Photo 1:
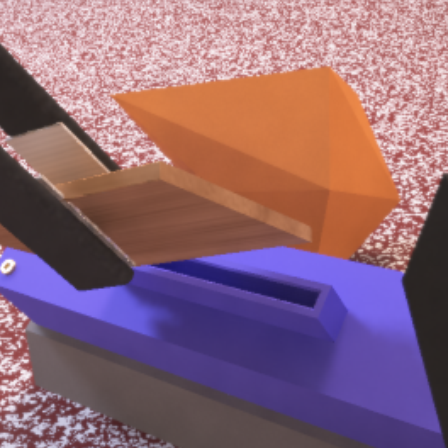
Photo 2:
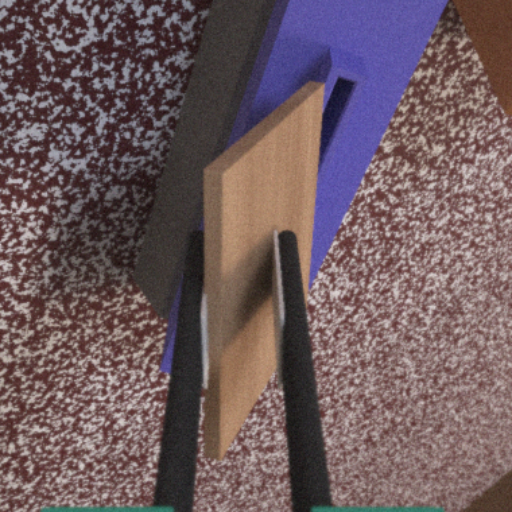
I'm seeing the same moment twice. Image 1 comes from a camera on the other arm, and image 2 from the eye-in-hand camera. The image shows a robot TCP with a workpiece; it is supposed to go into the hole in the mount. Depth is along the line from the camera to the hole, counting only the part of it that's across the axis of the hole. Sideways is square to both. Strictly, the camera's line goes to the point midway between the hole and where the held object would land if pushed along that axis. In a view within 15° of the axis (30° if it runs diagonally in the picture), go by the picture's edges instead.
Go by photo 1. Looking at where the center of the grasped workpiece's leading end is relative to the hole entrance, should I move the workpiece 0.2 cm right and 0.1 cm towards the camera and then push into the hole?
No. That move goes the wrong way. Swing the workpiece's back end 18 degrees right and 10 degrees away from the camera, pivoting on its leading end. Twist it 18 degrees clockwise, as seen from its back end. Shift the workpiece 0.2 cm left and 0.1 cm towards the camera. Then push it straight in.
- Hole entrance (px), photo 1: (202, 270)
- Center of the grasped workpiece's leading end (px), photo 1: (196, 251)
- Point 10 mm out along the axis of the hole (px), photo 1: (183, 247)
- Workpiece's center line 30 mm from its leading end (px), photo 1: (108, 222)
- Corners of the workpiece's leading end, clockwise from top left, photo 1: (100, 258), (311, 227), (312, 242), (100, 271)
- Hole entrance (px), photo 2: (298, 194)
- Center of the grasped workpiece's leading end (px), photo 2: (307, 208)
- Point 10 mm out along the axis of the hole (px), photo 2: (299, 219)
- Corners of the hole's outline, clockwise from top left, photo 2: (338, 77), (355, 83), (265, 290), (251, 286)
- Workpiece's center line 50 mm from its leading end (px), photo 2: (212, 331)
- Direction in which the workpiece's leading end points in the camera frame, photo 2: [0.37, -0.46, 0.81]
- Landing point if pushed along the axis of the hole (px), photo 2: (307, 196)
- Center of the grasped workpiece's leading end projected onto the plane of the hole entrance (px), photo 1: (206, 262)
